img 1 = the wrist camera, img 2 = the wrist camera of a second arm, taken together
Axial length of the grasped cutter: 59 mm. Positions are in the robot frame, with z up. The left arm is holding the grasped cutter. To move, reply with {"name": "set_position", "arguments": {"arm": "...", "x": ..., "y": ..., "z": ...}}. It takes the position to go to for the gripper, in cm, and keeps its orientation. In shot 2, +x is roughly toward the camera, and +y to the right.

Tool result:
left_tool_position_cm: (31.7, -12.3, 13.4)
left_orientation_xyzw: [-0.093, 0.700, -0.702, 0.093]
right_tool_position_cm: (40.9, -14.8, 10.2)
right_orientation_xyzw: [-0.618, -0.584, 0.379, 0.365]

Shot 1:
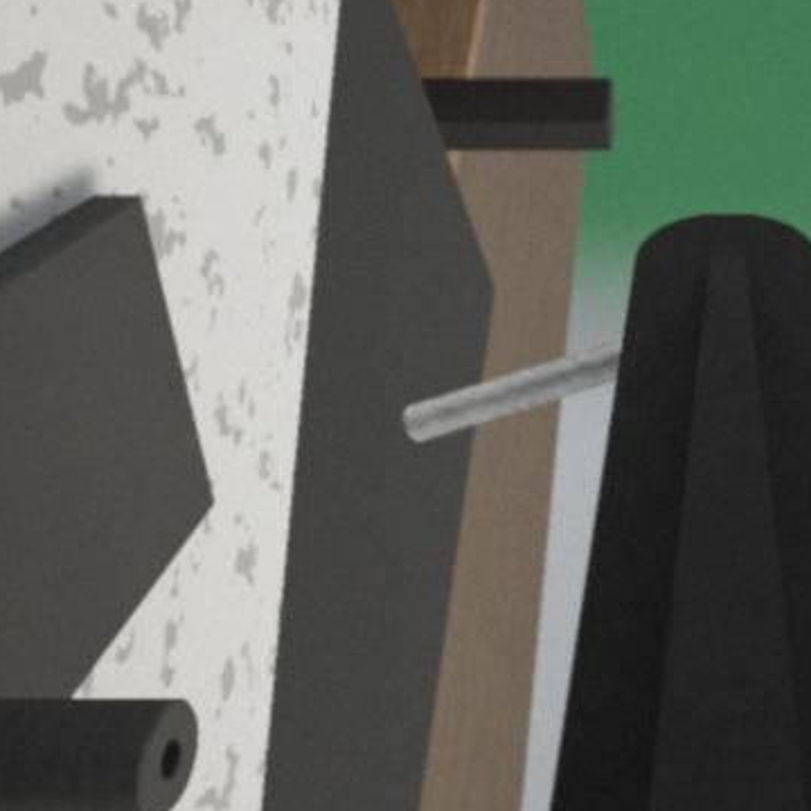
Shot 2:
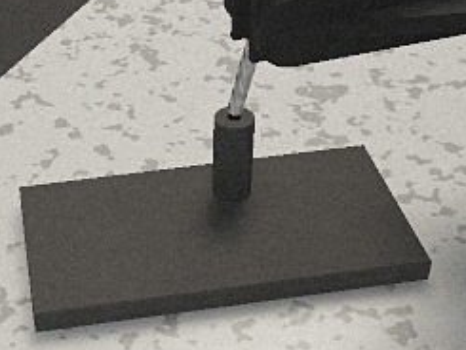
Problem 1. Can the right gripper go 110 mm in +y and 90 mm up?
{"name": "set_position", "arguments": {"arm": "right", "x": 40.9, "y": -3.8, "z": 19.2}}
